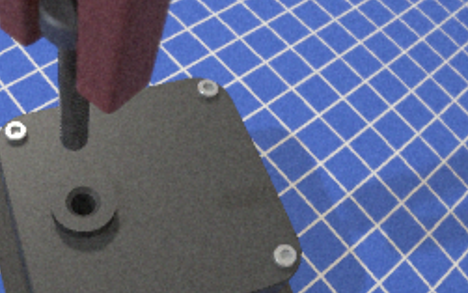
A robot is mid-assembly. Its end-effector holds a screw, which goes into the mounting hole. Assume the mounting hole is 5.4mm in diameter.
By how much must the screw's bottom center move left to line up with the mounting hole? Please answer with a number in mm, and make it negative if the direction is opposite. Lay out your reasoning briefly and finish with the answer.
Bottom at (73, 139), mounting hole at (83, 201)
Gap along the axis ≈ 31.5 mm
Pushed straight in, it lands at (73, 218)
Its miss has a component of 10.0 px left
Scale that way ≈ 4.63 px/mm
Offset = 10.0 / 4.63 = 2.2 mm
Answer: -2.2

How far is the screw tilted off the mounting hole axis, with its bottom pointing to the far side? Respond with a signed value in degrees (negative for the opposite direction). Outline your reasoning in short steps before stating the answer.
If it were straight, the screw would be seen about 33° from end-on
It's seen about 33° from end-on
Its top leans 33 - 33 = 0°
Answer: 0

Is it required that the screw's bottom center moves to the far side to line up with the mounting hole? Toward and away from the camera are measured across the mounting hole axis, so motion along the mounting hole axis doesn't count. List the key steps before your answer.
Bottom at (73, 139), mounting hole at (83, 201)
Gap along the axis ≈ 31.5 mm
Pushed straight in, it lands at (73, 218)
Its miss has a component of 17.4 px to the near side
Scale that way ≈ 4.14 px/mm
Offset = 17.4 / 4.14 = 4.2 mm
Answer: Yes
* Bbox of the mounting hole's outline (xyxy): [71, 190, 95, 212]
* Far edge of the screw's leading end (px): (74, 127)
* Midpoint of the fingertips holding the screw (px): (72, 50)
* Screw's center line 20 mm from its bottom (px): (74, 64)
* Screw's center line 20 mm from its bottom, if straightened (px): (74, 64)
